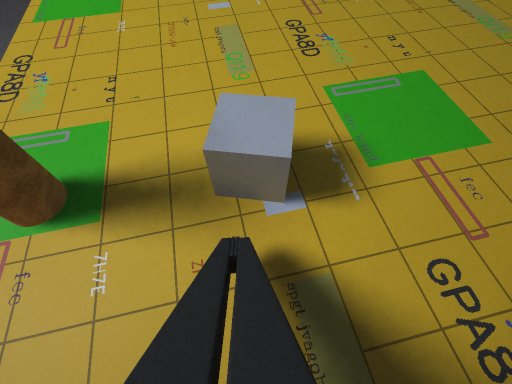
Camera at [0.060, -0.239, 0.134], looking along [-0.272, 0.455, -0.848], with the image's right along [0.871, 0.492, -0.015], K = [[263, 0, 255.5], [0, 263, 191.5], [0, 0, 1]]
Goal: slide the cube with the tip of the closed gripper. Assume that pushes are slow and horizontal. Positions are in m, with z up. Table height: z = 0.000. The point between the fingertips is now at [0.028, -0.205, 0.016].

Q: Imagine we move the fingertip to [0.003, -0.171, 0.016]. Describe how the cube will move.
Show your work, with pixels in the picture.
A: The push goes from [236, 245] to [230, 172].
In the picture, it goes mostly up.
The center of mass is at [253, 149]. Projected to the push's height, it's at [253, 155].
The push's line passes left of the center of mass.
Pushing up, left of the center of mass, turns it clockwise.
Answer: It slides, and turns clockwise by about 10° (seen from above).

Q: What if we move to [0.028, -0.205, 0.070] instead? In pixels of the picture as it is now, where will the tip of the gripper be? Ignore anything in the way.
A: [222, 181]

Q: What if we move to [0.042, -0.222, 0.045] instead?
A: [236, 275]
